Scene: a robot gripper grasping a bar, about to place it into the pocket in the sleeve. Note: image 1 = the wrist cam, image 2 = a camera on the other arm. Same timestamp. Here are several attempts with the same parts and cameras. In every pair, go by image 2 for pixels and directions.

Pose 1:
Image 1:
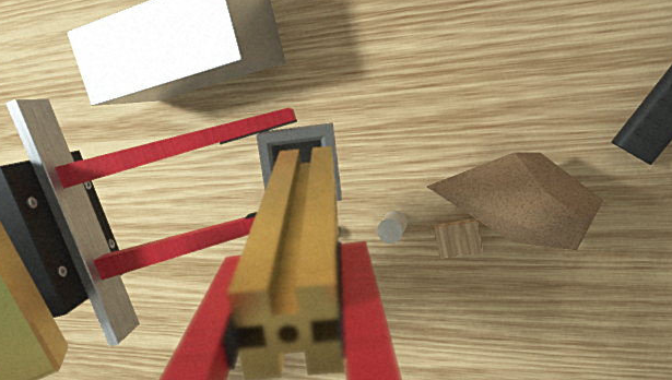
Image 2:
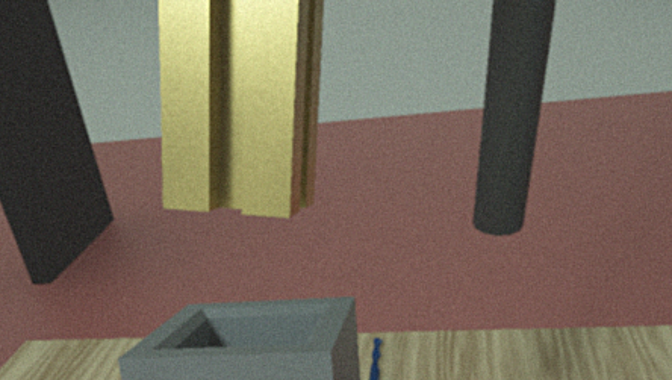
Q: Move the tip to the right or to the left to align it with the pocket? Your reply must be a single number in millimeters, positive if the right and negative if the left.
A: -2
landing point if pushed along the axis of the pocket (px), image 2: (256, 315)

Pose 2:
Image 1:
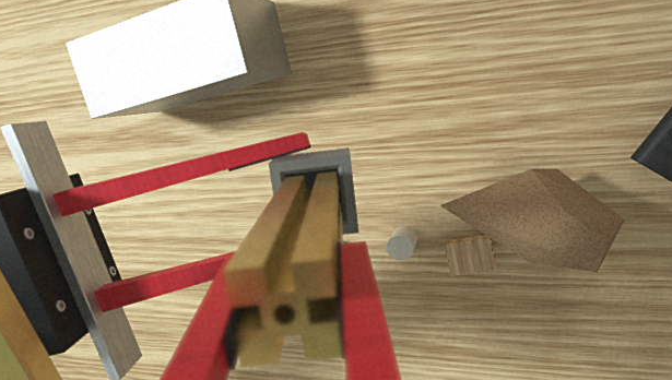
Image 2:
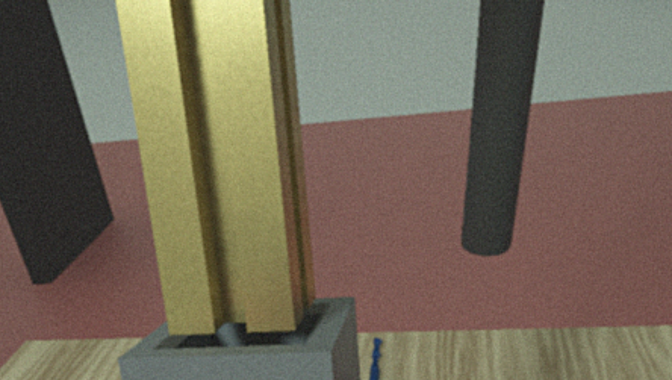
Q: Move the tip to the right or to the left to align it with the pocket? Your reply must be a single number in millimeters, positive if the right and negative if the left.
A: 0
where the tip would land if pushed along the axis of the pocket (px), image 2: (248, 324)

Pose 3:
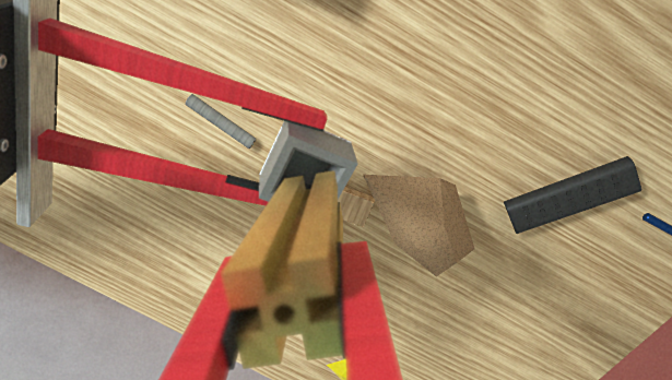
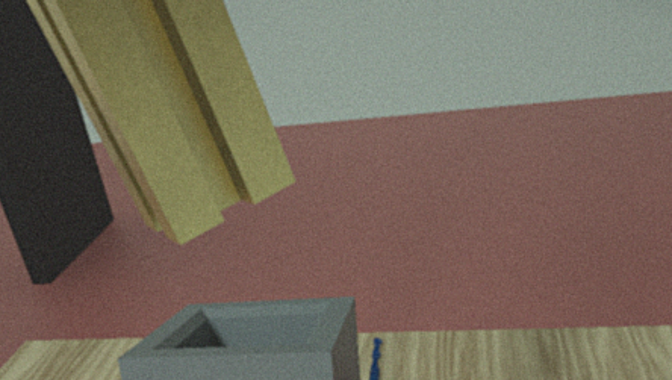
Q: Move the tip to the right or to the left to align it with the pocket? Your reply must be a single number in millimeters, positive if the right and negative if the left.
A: 3
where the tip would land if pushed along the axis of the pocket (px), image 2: (232, 324)

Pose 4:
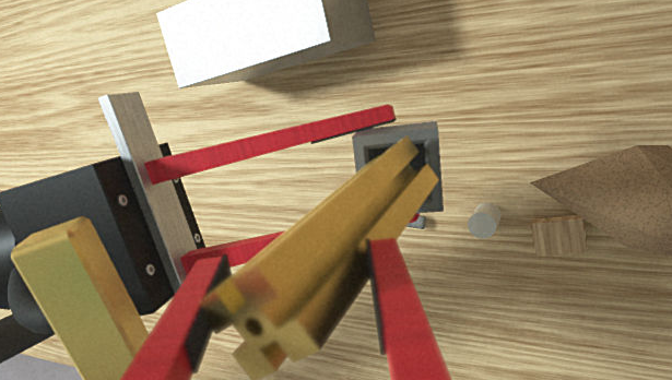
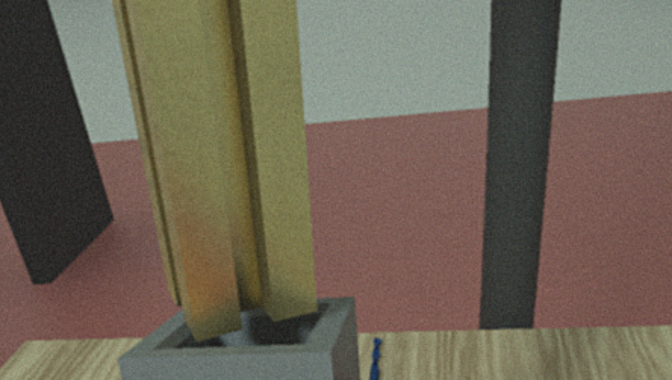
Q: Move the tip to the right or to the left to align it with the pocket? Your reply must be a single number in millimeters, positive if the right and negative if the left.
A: 1
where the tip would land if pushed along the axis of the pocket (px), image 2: (242, 321)
